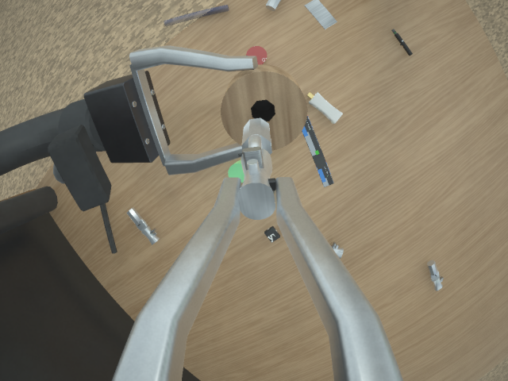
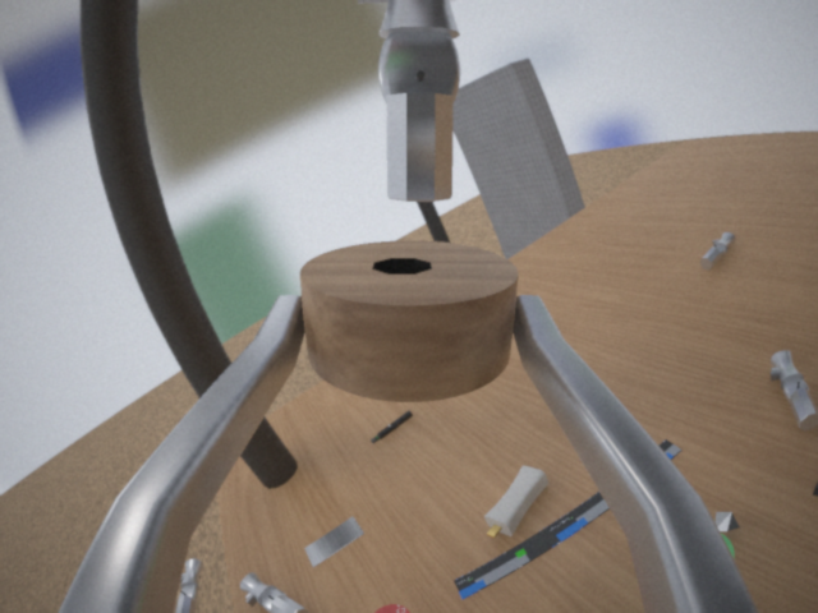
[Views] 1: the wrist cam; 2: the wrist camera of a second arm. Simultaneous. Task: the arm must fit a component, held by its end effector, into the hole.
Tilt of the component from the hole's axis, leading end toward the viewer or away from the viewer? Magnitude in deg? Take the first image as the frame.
0°

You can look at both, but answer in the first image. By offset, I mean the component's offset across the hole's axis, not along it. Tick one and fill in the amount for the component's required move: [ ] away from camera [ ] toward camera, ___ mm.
Toward camera, 4.8 mm

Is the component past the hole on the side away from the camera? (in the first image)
Yes

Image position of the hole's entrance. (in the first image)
(263, 111)

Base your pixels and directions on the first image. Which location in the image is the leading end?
(257, 129)

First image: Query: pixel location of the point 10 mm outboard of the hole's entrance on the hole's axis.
(263, 116)

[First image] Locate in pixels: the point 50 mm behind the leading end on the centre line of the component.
(256, 176)

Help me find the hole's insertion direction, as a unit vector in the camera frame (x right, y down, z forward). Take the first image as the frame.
[0.01, -0.61, 0.79]

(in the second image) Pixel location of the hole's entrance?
(402, 265)

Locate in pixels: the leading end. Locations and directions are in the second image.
(419, 197)

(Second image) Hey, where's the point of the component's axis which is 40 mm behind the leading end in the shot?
(419, 34)

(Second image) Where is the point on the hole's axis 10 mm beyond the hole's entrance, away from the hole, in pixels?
(402, 228)

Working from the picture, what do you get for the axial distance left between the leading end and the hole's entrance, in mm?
18.6 mm

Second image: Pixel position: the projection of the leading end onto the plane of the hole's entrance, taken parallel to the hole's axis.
(418, 270)

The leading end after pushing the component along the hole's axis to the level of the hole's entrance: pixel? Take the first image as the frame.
(257, 118)

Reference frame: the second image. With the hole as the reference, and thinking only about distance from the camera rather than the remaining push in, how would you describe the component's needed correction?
Further from the camera

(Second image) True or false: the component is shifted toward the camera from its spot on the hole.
True
